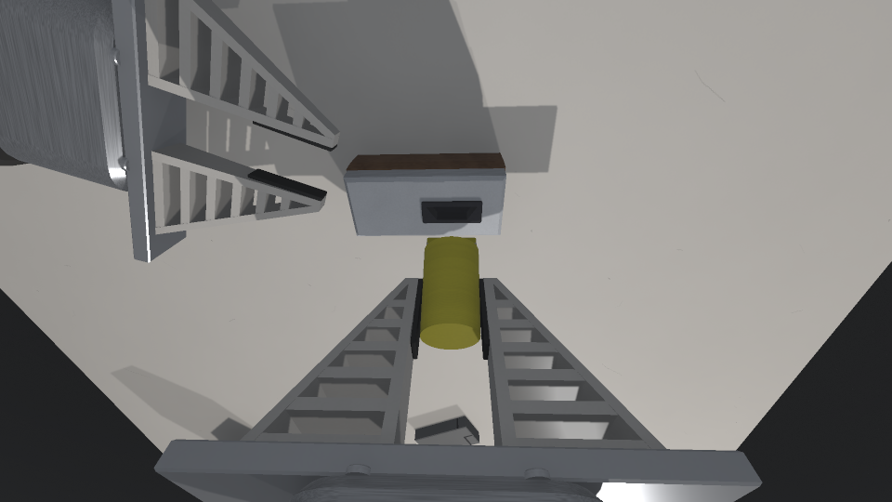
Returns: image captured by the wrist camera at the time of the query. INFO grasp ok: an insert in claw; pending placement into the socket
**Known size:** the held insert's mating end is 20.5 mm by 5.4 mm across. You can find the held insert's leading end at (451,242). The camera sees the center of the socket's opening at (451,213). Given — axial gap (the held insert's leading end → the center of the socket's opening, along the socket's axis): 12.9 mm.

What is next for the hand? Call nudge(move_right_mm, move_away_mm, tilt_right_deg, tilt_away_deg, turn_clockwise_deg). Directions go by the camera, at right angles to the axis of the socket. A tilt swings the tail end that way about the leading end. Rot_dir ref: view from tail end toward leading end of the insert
nudge(-0.1, -6.7, 0, 0, 0)
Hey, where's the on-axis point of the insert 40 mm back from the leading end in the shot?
(450,313)
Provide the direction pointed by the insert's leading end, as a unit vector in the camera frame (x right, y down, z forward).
[0.03, -0.63, 0.78]
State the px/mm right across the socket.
2.2
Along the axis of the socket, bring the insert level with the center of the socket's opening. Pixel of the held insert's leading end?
(451,226)
